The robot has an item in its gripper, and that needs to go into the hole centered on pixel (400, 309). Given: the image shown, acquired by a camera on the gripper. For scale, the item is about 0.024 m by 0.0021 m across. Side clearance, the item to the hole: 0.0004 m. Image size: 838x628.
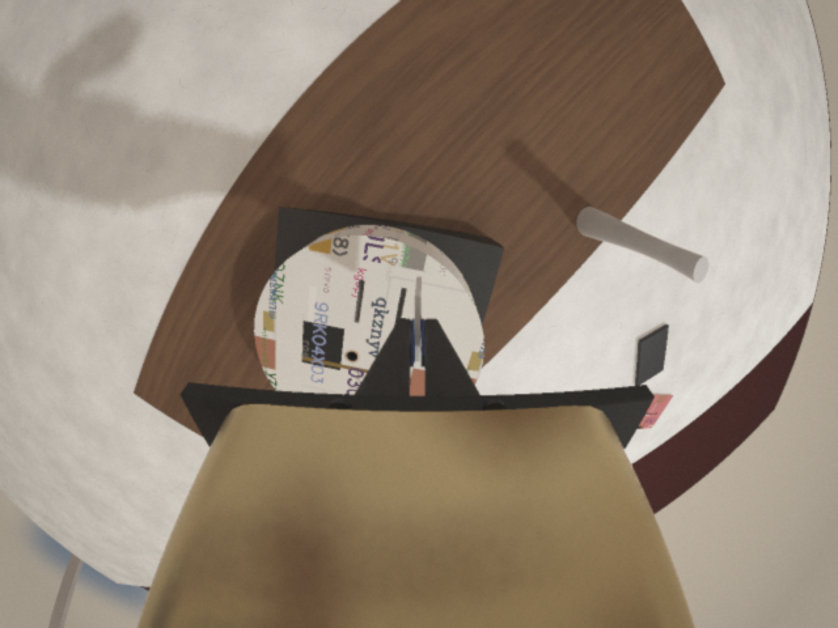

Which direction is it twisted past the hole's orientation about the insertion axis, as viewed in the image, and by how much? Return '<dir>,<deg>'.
counterclockwise,11
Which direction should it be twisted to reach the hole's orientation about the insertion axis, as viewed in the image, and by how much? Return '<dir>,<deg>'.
clockwise,11
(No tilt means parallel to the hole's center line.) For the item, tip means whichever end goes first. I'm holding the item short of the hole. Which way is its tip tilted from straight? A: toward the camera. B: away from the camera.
B
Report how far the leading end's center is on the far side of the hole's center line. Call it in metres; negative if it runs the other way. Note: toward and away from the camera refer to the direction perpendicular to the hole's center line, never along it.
-0.0171
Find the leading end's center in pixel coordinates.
(419, 303)
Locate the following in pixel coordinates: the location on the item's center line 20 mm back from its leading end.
(418, 319)
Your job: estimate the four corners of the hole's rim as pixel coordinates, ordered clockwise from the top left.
(401, 287), (406, 288), (398, 330), (393, 329)
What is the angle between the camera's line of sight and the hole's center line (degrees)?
24
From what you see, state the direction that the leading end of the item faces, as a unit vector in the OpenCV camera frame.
[0.02, -0.31, 0.95]
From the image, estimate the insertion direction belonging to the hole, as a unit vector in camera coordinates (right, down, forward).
[0.02, -0.41, 0.91]
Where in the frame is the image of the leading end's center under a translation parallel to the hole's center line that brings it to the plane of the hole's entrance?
(420, 281)
